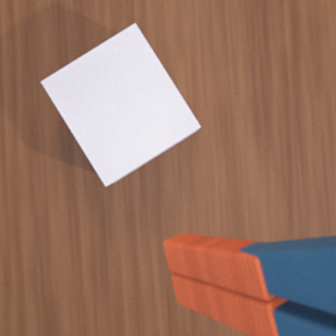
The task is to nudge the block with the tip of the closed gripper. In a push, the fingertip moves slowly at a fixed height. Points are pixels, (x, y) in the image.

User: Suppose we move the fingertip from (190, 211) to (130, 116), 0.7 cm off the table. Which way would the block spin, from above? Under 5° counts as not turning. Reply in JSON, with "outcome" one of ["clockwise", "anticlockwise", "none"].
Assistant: {"outcome": "none"}
